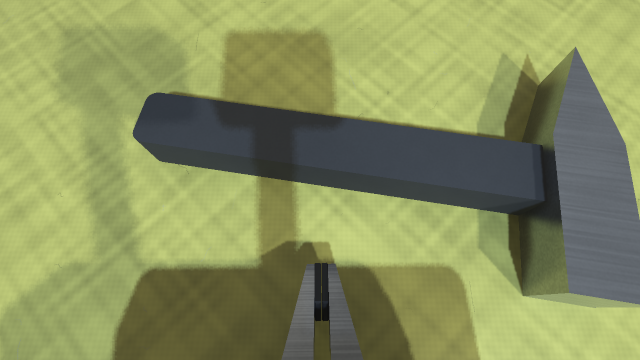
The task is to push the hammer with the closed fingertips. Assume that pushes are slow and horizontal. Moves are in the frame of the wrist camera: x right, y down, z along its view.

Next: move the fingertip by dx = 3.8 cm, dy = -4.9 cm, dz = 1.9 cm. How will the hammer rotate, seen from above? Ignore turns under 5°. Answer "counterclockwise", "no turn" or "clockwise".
clockwise

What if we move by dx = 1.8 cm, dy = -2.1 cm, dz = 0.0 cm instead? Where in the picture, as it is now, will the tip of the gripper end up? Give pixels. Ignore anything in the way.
(372, 211)

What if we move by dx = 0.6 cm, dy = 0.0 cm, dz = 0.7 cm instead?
(337, 266)

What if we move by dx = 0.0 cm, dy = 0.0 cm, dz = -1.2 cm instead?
(321, 282)

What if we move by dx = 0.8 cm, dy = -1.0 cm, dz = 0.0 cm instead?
(345, 242)

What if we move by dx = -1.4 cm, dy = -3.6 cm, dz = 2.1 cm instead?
(286, 170)

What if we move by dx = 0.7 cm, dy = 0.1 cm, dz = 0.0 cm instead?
(342, 274)
